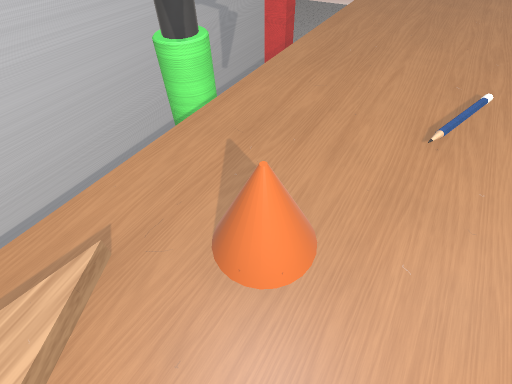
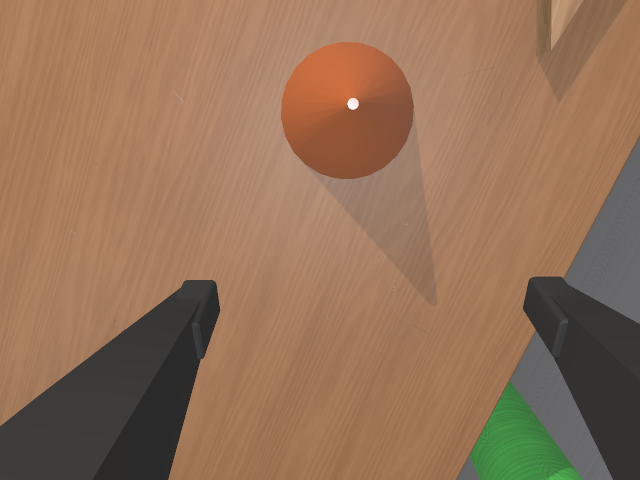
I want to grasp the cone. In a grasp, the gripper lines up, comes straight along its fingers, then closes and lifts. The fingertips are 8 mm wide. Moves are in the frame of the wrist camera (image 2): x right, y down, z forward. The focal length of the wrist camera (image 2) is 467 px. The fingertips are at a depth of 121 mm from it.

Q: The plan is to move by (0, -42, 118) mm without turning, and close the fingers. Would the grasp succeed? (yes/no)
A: no

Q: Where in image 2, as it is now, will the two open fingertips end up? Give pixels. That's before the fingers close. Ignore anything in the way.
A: (268, 187) and (423, 184)

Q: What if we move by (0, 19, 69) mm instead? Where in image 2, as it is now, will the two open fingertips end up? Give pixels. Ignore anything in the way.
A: (255, 321) and (450, 320)

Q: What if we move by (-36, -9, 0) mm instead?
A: (81, 262) and (385, 259)

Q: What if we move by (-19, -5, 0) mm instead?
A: (145, 278) and (450, 275)

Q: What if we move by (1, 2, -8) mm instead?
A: (216, 308) and (543, 305)

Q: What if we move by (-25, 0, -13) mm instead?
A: (97, 302) and (439, 300)

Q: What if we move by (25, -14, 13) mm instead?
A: (315, 241) and (593, 238)

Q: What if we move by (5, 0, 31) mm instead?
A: (256, 284) and (499, 282)
